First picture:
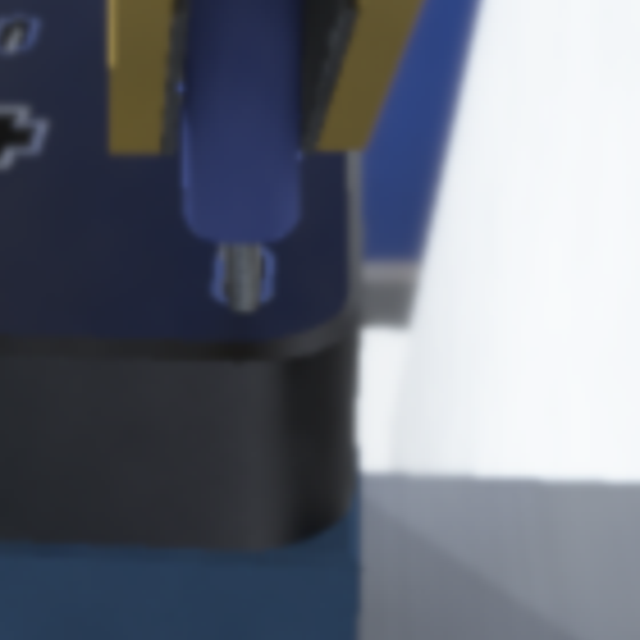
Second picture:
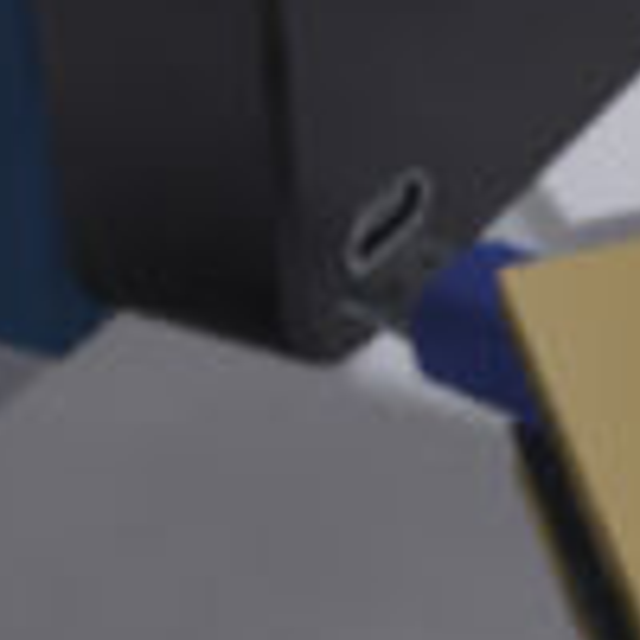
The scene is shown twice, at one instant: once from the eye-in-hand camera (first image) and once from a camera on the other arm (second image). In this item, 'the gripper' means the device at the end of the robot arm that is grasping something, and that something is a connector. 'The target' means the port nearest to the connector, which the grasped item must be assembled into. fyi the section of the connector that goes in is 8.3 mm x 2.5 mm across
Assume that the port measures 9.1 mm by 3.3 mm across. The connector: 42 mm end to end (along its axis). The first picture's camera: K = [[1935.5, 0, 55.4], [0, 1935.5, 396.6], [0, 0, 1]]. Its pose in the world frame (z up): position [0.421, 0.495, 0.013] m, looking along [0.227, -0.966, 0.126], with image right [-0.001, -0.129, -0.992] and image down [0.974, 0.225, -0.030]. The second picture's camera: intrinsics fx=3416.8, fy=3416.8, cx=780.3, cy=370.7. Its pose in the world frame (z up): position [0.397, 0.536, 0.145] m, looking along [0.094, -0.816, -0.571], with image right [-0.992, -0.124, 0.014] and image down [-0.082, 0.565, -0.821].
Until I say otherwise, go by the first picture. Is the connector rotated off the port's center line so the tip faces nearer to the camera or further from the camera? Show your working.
Tip at (241, 281)
20 mm back along its center line: (240, 54)
If it were straight, that would be at (243, 33)
The difference has a component of 17.0 px nearer to the camera
At about 5.04 px/mm, that's 17.0 / 5.04 = 3.4 mm
Its rear end leans asin(3.4 / 20) = 10° that way, so its tip points further from the camera
So: Further
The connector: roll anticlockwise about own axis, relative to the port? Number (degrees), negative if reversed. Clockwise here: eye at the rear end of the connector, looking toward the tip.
6
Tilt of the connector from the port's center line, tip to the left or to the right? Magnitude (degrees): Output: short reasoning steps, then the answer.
Tip at (241, 281)
20 mm back along its center line: (240, 54)
If it were straight, that would be at (243, 33)
The difference has a component of 2.7 px to the left
At about 14.14 px/mm, that's 2.7 / 14.14 = 0.2 mm
Its rear end leans asin(0.2 / 20) = 1° that way, so its tip points to the right
So: 1° right
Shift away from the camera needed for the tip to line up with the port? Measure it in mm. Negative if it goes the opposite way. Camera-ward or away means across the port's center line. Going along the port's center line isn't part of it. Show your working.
The first picture: tip at (241, 281), port at (243, 275)
The second picture: tip at (376, 274), port at (388, 220)
Let g be the gap along the axis, d the offset away from the first picture's camera, and s the offset to the right in the first picture
s ≈ -0.2 mm
In the first picture it looks -0.4 mm out along the axis: 0.89 g + 0.46 d = -0.4
In the second picture it looks 3.7 mm across the axis (down is positive): -0.62 d + 0.78 s = 3.7
Solving: g = 2.8 mm, d = -6.2 mm
So: 6.2
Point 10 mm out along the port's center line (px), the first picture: (245, 160)
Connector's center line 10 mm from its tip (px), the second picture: (492, 322)
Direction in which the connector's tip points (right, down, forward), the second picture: [-0.82, -0.33, 0.46]
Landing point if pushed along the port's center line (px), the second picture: (342, 264)
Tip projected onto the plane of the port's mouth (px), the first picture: (240, 311)
